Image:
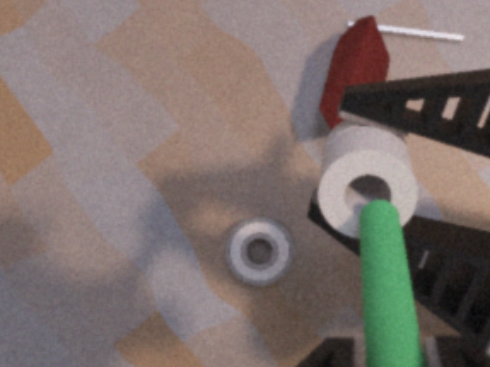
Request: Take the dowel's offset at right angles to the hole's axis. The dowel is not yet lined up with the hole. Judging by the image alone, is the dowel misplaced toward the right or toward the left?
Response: Toward the right
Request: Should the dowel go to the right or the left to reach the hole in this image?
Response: The left
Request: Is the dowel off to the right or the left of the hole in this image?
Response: The right
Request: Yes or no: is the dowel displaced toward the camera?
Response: No
